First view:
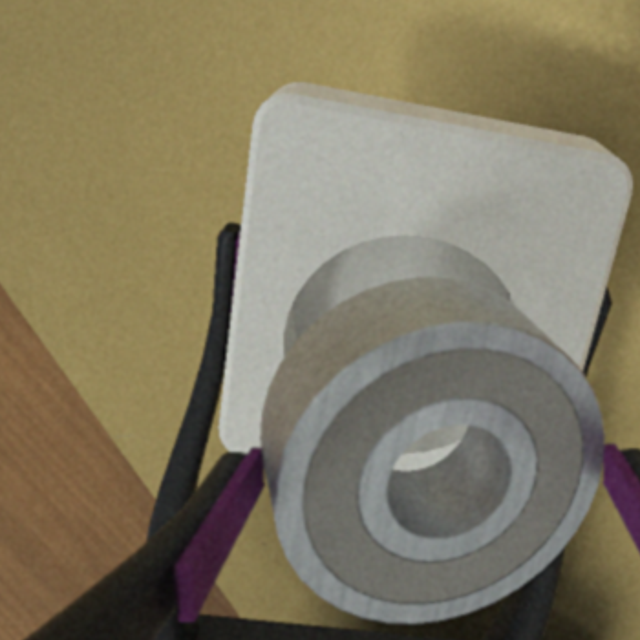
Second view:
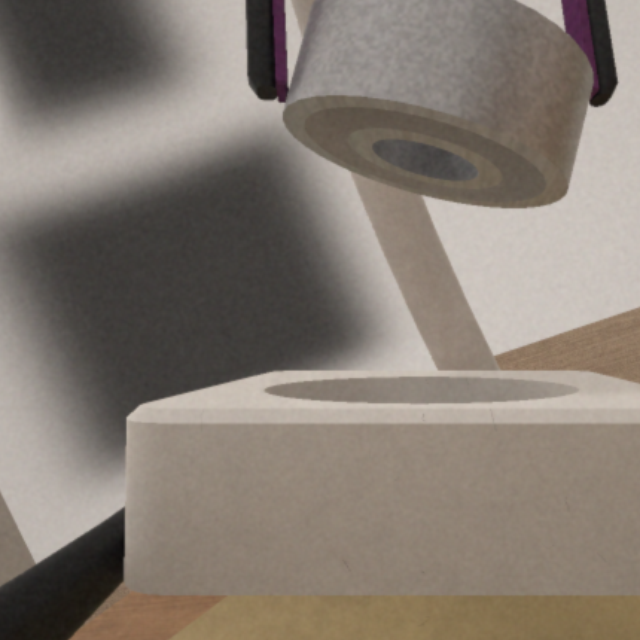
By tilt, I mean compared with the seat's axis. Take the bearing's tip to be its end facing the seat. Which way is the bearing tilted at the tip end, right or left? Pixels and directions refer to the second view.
Left
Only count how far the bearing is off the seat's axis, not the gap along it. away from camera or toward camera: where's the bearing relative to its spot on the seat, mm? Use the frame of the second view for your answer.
away from camera, 4.4 mm
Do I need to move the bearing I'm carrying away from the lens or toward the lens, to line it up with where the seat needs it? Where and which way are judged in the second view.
I need to move it toward the lens.
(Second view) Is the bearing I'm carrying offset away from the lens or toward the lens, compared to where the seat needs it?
It's offset away from the lens.
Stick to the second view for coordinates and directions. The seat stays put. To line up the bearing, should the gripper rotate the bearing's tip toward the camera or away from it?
Rotate the tip 2° away from the camera.
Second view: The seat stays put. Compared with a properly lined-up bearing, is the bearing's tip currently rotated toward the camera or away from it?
The tip is rotated 2° toward the camera.
